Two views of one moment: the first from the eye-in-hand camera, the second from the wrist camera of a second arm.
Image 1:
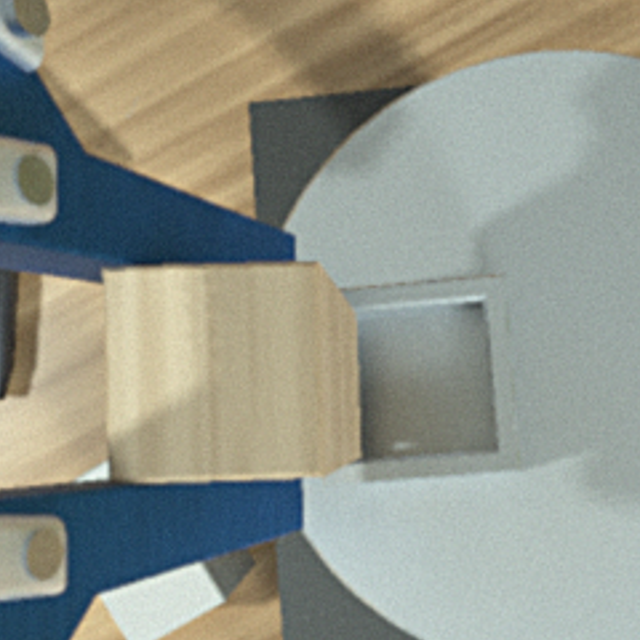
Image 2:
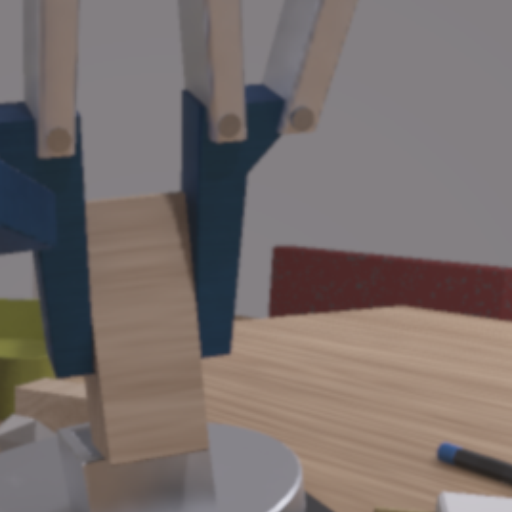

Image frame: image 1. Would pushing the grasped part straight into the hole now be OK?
No. Swing the grasped part's rear end 4° to the left and 3° toward the top of the picture, pivoting on its tip. Turn it 3° anticlockwise, as seen from its rear end. Move the grasped part 20 mm to the right and 1 mm toward the top of the picture. Then push it straight in.
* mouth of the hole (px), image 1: (413, 380)
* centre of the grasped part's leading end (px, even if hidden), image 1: (287, 388)
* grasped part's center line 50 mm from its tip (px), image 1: (224, 374)
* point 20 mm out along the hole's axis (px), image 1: (400, 368)
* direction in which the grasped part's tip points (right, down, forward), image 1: [0.00, 0.02, 1.00]
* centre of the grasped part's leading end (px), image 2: (149, 447)
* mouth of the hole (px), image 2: (128, 431)
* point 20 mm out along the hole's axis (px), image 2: (116, 355)
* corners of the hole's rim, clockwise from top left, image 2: (73, 429), (159, 410), (187, 433), (94, 455)
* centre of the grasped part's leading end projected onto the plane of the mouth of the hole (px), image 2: (150, 453)
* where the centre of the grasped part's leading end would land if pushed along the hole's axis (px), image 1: (289, 388)
